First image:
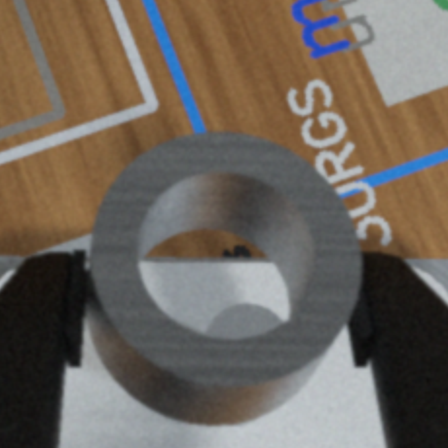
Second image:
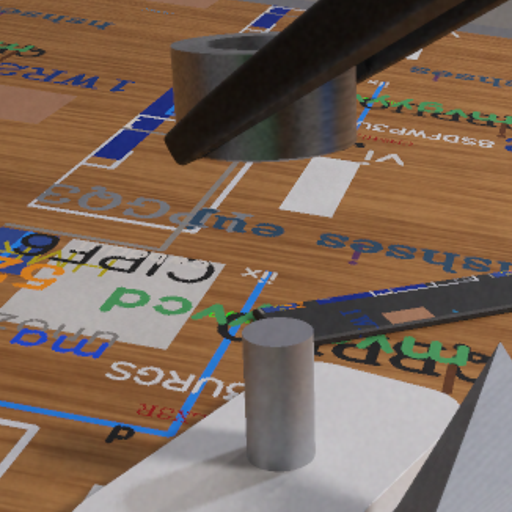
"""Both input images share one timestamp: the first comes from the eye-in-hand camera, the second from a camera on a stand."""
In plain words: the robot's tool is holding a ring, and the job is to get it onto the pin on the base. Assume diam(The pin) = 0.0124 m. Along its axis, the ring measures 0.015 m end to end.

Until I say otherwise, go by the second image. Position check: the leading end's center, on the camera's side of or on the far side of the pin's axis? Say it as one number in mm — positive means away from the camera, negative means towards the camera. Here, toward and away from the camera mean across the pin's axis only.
-9.7

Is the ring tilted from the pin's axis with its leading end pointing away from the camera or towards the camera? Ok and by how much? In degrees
Towards, 4°

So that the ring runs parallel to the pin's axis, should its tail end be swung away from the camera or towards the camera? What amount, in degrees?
Towards, 4°
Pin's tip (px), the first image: (248,346)
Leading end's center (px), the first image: (208,304)
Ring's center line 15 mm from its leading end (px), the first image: (226,254)
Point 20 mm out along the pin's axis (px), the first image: (264,304)
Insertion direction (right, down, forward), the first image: [-0.04, 0.41, 0.91]
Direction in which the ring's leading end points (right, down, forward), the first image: [-0.09, 0.46, 0.89]
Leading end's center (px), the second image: (267,143)
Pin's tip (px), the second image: (277,331)
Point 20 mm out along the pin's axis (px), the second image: (274,222)
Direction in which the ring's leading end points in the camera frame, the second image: [0.02, 0.95, 0.31]
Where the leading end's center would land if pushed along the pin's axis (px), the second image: (273,355)
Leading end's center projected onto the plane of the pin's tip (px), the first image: (188,380)

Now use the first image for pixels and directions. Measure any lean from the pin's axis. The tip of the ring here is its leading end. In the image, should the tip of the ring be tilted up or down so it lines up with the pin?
up

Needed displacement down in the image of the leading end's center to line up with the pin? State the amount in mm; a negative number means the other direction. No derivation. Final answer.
-4.9

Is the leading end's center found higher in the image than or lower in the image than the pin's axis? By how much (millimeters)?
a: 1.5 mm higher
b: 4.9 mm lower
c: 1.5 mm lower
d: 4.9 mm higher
b
